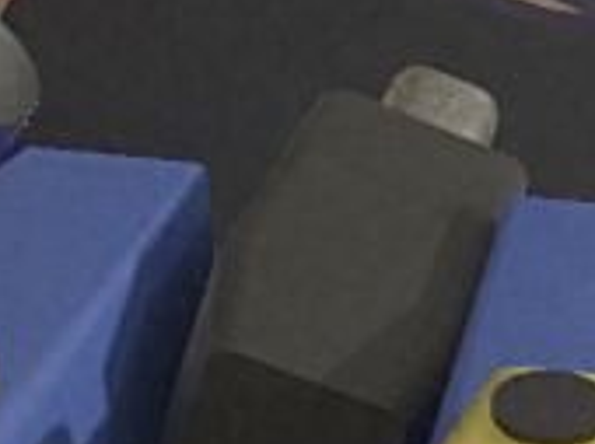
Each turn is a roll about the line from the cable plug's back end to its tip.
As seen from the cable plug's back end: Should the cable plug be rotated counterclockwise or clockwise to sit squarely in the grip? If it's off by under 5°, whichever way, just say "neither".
counterclockwise
